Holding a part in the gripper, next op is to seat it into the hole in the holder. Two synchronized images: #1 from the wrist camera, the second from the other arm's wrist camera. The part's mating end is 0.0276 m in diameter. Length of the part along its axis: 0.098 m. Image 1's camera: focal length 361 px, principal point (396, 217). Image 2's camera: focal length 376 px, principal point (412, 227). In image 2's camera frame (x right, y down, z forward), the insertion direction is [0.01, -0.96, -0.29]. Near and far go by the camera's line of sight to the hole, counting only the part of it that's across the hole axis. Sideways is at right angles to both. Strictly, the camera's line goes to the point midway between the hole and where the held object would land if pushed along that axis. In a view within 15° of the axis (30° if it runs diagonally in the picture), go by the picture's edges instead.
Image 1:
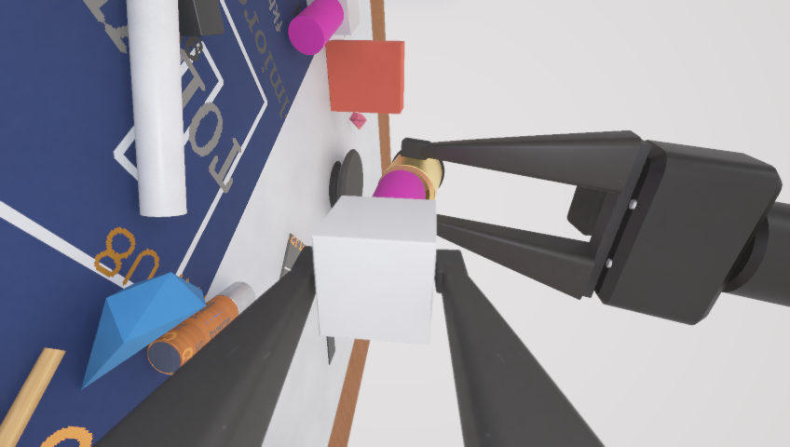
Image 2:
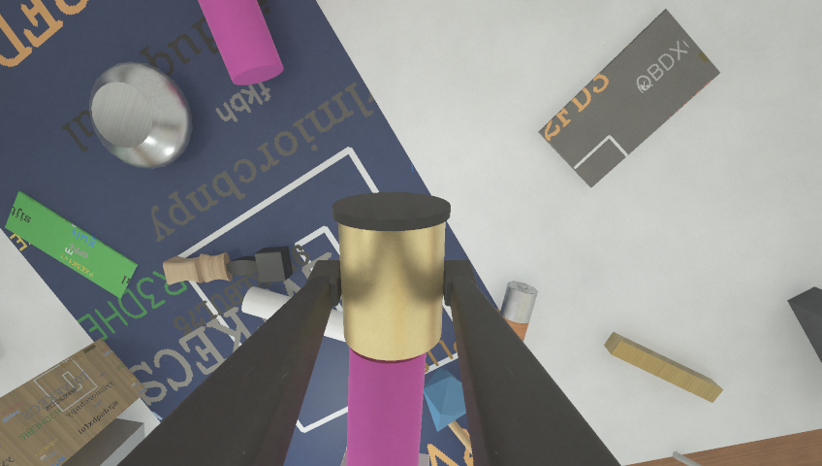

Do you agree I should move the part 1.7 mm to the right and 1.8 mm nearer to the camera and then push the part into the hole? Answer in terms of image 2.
No. Swing the part's tail end 3.1 degrees to the right and 5.9 degrees further from the camera, pivoting on its leading end. Then make that move, and guide it straight in.
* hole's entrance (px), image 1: (405, 193)
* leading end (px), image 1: (400, 193)
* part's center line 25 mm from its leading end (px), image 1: (396, 209)
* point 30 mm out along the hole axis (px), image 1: (394, 214)
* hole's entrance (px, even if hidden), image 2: (392, 330)
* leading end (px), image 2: (388, 342)
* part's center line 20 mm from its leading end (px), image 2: (385, 392)
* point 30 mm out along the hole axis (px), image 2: (393, 401)
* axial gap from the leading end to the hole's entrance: 6.0 mm
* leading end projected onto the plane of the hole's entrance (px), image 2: (388, 328)
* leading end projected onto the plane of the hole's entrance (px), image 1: (402, 190)
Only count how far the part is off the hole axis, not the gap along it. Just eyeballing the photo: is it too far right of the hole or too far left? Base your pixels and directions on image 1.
It's too far left.
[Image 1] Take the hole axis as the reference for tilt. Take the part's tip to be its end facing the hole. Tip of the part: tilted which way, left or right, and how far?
4.7° to the left
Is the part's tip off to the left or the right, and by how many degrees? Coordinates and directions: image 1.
The left, 4.7°
